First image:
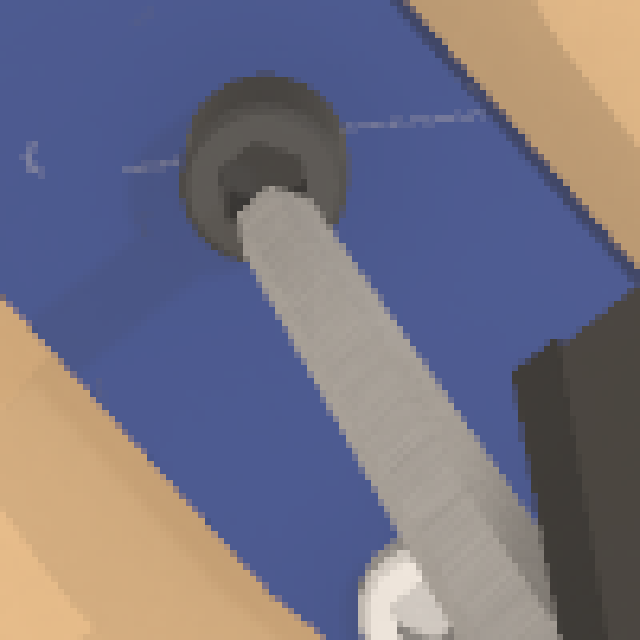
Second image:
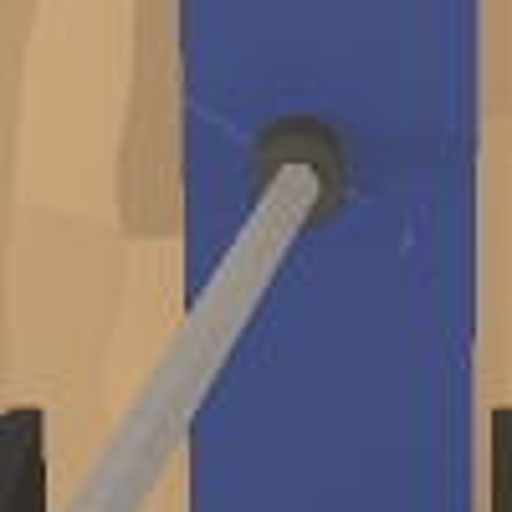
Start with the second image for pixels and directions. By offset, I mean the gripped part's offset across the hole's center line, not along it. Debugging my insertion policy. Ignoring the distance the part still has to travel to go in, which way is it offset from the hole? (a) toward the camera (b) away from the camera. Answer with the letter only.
a
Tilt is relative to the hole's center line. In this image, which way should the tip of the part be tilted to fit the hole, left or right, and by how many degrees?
Left, 10 degrees
